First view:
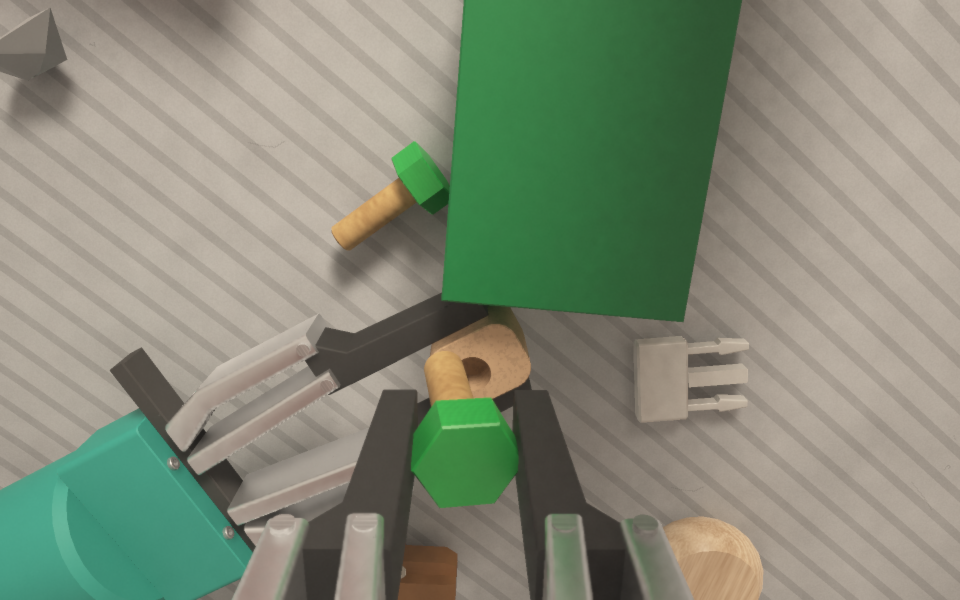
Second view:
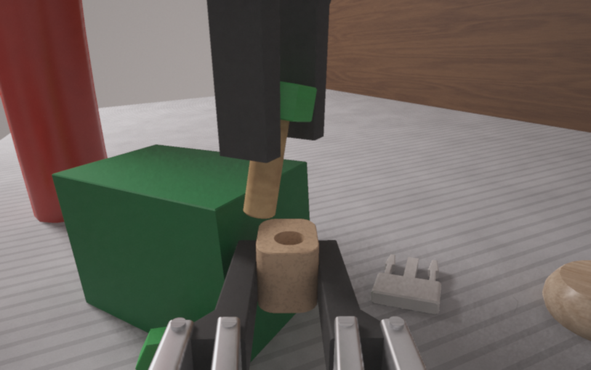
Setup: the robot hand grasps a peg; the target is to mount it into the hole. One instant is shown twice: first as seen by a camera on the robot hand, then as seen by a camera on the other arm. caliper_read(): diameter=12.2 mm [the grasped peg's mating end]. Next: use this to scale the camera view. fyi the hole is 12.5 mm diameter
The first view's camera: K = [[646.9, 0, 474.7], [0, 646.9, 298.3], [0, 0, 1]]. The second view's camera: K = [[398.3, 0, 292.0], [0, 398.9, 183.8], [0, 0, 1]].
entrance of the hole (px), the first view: [472, 374]
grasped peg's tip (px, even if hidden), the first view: [443, 367]
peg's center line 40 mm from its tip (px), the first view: [463, 444]
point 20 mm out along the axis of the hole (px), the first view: [472, 402]
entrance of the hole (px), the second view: [289, 237]
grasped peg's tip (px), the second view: [259, 213]
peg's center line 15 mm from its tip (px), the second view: [264, 175]
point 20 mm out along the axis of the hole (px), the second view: [289, 191]
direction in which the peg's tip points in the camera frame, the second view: [-0.15, 0.96, 0.23]
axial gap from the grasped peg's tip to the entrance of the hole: 12.4 mm
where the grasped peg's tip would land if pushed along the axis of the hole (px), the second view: [259, 242]
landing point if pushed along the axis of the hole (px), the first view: [444, 351]
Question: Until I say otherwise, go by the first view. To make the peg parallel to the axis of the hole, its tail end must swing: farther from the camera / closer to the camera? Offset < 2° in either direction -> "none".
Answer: closer
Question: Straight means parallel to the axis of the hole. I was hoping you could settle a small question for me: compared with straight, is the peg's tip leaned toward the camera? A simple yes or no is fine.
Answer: Yes
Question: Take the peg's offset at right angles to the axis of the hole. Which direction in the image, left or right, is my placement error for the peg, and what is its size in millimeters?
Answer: Left, 9.5 mm
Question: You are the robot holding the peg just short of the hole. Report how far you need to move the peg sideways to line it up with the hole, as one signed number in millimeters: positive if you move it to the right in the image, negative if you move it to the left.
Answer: +9.5 mm
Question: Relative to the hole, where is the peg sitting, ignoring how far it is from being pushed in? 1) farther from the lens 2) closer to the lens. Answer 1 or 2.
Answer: 2
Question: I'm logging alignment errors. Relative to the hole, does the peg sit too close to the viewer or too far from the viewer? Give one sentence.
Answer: It sits too close to the viewer.
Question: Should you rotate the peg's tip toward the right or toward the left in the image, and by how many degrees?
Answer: Toward the right, 9°
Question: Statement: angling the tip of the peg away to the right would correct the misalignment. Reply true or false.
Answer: true
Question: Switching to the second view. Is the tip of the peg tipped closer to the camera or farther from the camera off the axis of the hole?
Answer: closer
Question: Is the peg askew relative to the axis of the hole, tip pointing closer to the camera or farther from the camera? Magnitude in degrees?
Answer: closer, 6°
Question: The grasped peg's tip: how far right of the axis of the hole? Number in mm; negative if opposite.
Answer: -11.8
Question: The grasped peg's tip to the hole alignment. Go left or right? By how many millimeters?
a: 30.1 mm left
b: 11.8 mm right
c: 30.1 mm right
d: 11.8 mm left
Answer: b
